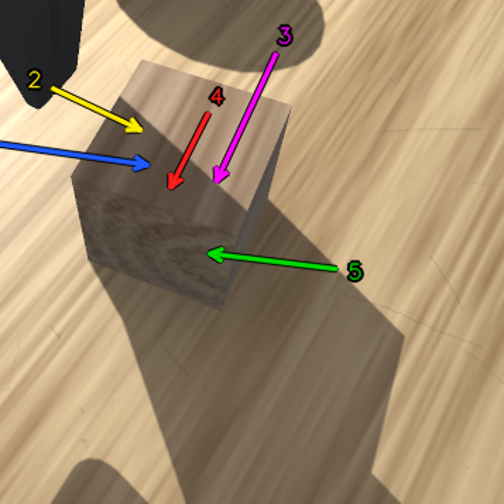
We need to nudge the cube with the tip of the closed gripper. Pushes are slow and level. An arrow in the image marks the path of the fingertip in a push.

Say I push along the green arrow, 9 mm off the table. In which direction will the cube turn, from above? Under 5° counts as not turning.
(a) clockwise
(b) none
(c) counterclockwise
a
